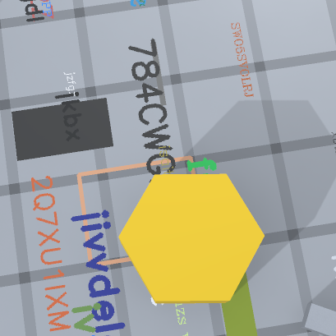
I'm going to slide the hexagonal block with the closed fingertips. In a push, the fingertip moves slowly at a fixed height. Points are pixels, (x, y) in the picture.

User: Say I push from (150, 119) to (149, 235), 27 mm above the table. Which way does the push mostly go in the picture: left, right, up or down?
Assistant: down

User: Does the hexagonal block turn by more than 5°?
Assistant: Yes.
